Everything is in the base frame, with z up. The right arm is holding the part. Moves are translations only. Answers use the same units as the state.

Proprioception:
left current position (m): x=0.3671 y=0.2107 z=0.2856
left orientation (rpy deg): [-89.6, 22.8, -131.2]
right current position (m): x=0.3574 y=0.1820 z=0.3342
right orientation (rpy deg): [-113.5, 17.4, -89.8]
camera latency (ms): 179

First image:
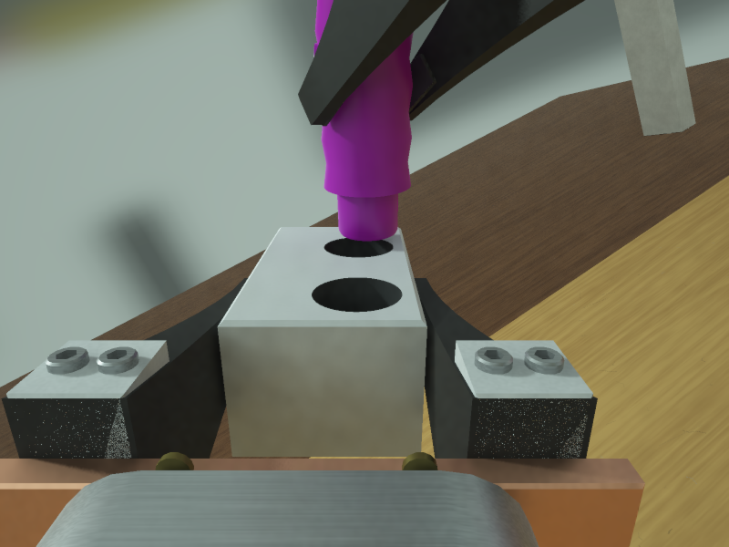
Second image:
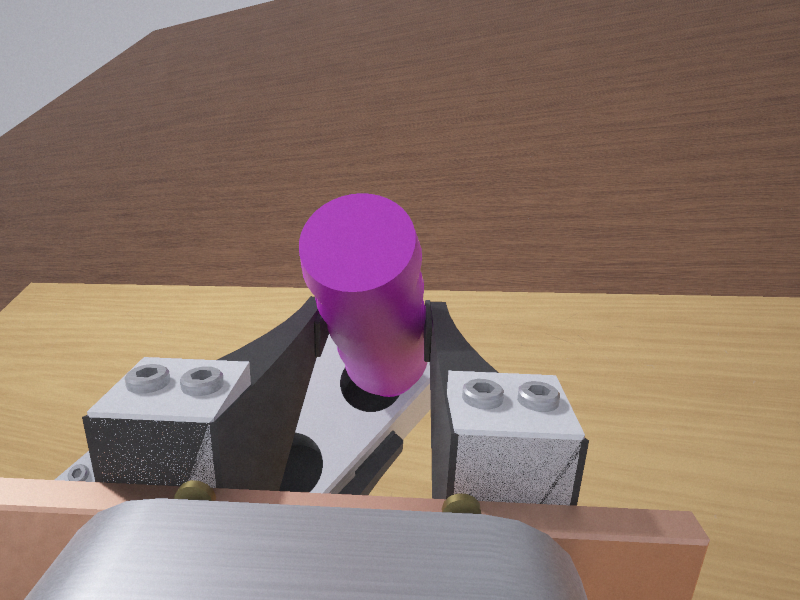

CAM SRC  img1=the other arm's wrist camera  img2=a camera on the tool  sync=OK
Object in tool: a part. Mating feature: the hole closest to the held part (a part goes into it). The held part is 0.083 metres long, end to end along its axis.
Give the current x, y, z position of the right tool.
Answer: x=0.3574 y=0.1820 z=0.3342
